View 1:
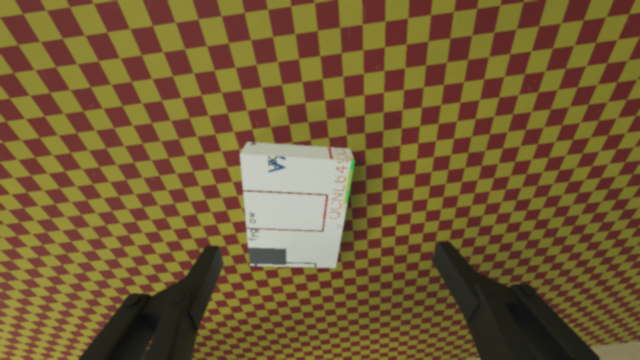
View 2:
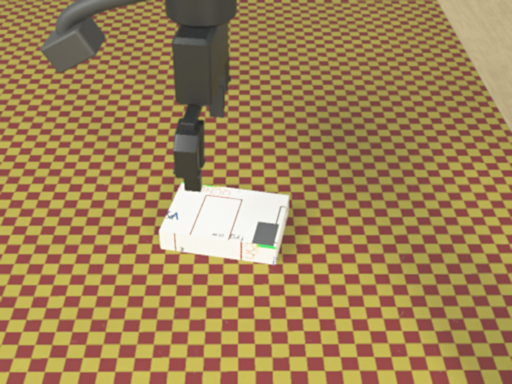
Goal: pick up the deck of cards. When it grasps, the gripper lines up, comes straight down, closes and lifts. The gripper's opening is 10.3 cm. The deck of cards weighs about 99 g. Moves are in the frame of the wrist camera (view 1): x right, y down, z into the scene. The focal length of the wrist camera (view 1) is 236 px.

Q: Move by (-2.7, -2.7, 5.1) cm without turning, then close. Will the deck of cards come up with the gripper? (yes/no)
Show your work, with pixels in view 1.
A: Open fingertips: (213, 193) and (362, 192)
Their height above the table: 0.9 cm
Way in: clear.
The fingers overlap it by 1.0 cm from their tips.
Width at the pads: 6.7 cm
Once gripped, the pads press on it head-on.
Weight: about 99 g
Center of mass: (296, 211), 1.6 cm horizontally from the middle of where it's gripped
The pads can hold that.
Answer: yes

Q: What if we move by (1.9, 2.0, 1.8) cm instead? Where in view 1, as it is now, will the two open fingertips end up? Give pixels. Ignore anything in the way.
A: (269, 281) and (453, 277)

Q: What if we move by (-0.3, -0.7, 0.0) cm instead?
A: (214, 241) and (428, 238)
